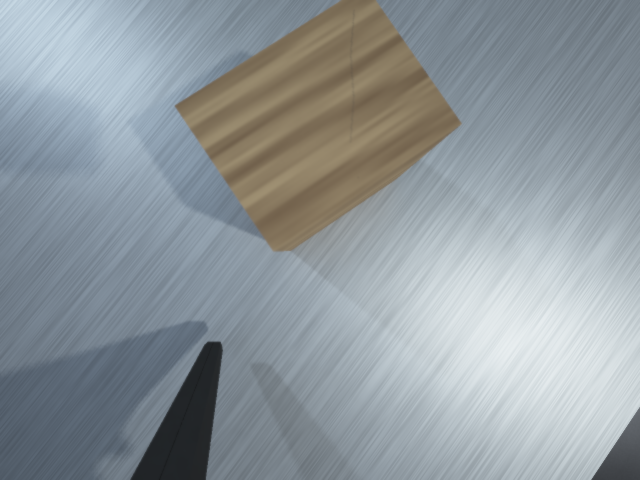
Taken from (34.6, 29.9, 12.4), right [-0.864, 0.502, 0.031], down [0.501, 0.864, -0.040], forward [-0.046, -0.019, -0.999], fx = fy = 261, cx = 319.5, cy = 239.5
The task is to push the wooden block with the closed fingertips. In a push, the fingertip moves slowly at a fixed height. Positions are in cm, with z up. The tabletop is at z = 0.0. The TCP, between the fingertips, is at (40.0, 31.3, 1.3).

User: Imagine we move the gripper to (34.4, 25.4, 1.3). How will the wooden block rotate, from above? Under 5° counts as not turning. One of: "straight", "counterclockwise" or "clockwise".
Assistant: clockwise

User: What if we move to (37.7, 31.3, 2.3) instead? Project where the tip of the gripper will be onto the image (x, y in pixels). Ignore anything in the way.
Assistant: (259, 322)

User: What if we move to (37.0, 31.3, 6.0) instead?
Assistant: (253, 348)

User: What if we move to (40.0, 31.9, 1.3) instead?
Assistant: (222, 356)
